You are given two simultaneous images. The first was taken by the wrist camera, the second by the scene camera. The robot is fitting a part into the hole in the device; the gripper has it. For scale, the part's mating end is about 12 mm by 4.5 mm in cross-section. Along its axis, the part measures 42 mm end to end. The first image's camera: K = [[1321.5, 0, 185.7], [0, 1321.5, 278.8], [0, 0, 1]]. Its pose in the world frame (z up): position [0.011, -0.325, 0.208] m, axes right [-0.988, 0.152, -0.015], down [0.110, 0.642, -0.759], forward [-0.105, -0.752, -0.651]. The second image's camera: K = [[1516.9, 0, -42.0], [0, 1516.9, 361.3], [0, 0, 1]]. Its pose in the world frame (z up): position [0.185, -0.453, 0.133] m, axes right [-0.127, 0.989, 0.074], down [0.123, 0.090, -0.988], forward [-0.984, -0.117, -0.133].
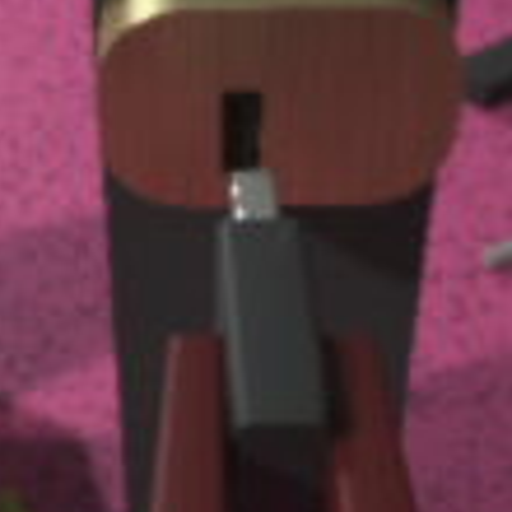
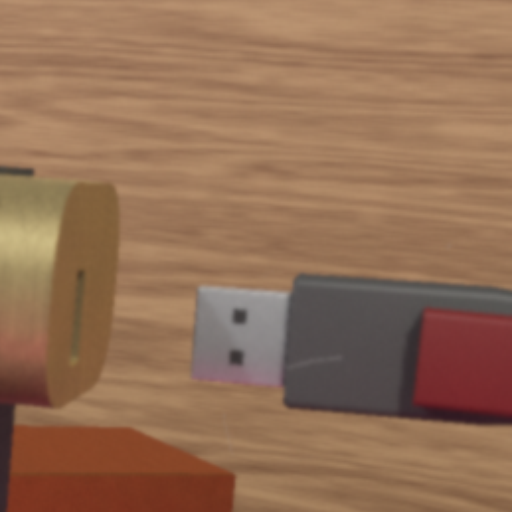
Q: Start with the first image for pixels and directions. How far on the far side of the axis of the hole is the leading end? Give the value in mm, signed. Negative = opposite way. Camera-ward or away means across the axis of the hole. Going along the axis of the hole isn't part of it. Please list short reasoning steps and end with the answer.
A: The first image: leading end at (250, 211), hole at (241, 133)
The second image: leading end at (195, 332), hole at (77, 316)
Let g be the gap along the axis, d the offset away from the first image's camera, and s the offset to the right in the first image
s ≈ 0.5 mm
In the first image it looks 9.2 mm out along the axis: 0.57 g + 0.83 d = 9.2
In the second image it looks 15.3 mm out along the axis: 0.98 g + 0.03 d + 0.19 s = 15.3
Solving: g = 15.5 mm, d = 0.4 mm
Answer: 0.4
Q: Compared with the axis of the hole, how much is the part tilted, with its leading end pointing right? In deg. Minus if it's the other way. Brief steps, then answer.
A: Leading end at (250, 211)
30 mm back along its center line: (270, 390)
If it were straight, that would be at (261, 394)
The difference has a component of 9.1 px right
At about 9.98 px/mm, that's 9.1 / 9.98 = 0.9 mm
Its back end leans asin(0.9 / 30) = 2° that way, so its leading end points left
Answer: -2
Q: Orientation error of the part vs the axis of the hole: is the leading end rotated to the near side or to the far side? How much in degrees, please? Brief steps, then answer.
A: If it were straight, the part would be seen about 38° from end-on
It's seen about 37° from end-on
Its back end leans 38 - 37 = 1° to the near side, so its leading end points to the far side
Answer: 1 deg to the far side
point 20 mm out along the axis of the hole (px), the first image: (247, 232)
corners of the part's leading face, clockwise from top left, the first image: (232, 170), (271, 169), (267, 251), (230, 252)
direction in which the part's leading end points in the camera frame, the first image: [-0.03, -0.63, 0.77]
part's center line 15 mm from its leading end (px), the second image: (312, 341)
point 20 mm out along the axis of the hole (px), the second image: (229, 332)
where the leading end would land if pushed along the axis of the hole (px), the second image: (78, 320)
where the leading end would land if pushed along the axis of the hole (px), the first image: (246, 136)
